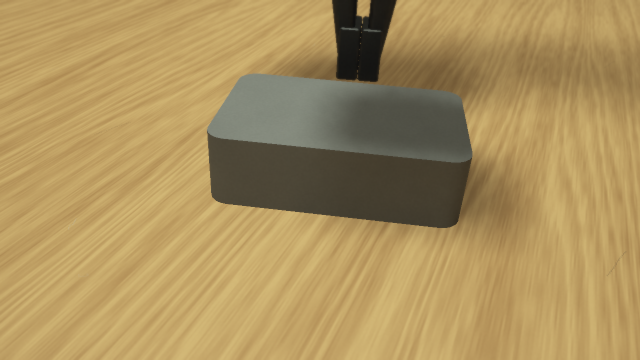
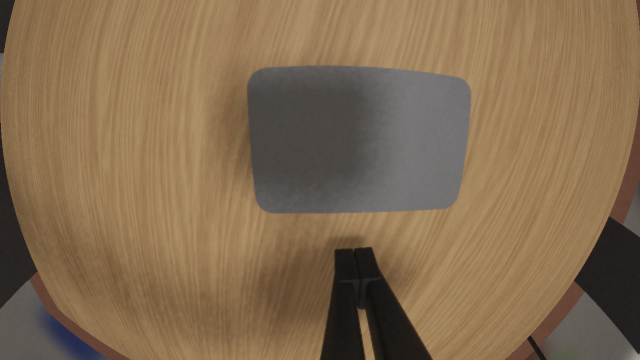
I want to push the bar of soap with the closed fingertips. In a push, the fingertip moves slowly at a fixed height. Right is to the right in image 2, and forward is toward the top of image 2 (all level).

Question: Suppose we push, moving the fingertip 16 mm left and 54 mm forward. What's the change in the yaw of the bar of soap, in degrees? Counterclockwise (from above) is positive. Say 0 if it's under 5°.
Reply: -23

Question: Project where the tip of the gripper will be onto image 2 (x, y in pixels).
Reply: (319, 147)
